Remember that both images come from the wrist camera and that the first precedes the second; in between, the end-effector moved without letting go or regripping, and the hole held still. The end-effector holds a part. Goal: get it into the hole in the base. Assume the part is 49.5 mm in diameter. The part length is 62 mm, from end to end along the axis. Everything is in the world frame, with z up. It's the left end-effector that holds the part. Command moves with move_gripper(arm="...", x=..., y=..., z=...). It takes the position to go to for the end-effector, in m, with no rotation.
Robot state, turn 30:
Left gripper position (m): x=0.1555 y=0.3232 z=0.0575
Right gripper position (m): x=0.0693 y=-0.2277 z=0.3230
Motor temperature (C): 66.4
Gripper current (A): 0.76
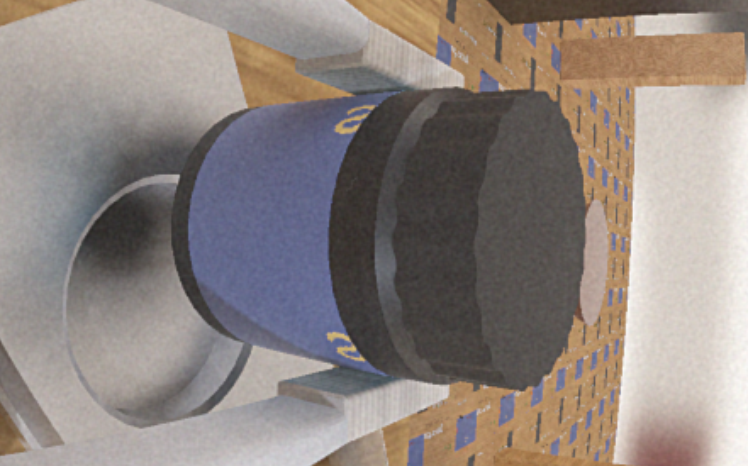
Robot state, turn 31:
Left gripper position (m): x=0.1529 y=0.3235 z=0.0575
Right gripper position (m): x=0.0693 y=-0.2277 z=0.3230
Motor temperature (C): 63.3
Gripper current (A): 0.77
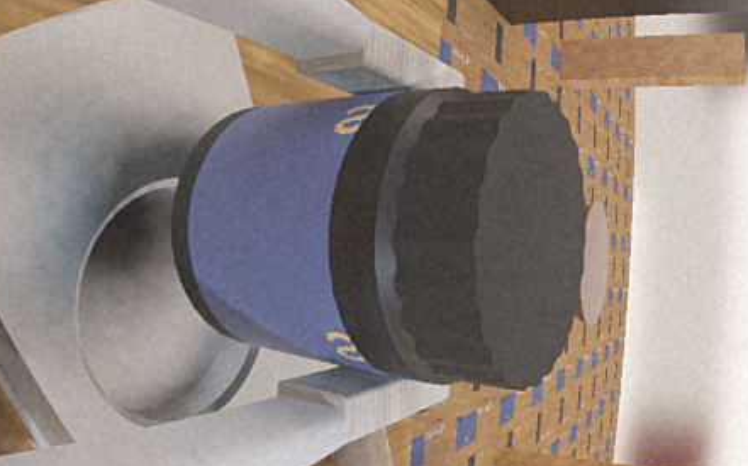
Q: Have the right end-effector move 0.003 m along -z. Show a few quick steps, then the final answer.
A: Now at x=0.0693 y=-0.2277 z=0.3230
Move by x=0.0000 y=0.0000 z=-0.0030
x: 0.0693 + 0.0000 = 0.0693
y: -0.2277 + 0.0000 = -0.2277
z: 0.3230 - 0.0030 = 0.3200
=> move_gripper(arm="right", x=0.0693, y=-0.2277, z=0.3200)
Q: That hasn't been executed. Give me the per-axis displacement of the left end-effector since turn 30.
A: x=-0.0026 y=0.0003 z=0.0000
